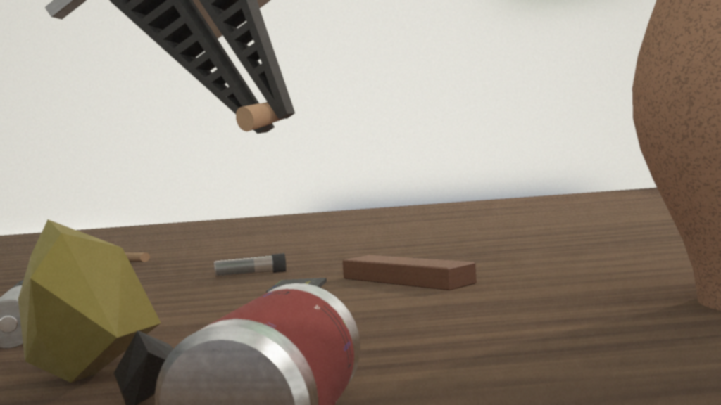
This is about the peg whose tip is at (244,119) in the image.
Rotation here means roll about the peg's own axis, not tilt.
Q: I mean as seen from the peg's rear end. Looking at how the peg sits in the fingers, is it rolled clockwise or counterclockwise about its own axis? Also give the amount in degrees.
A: Counterclockwise, 18 degrees
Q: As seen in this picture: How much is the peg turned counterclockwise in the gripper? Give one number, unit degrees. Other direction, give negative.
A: -18
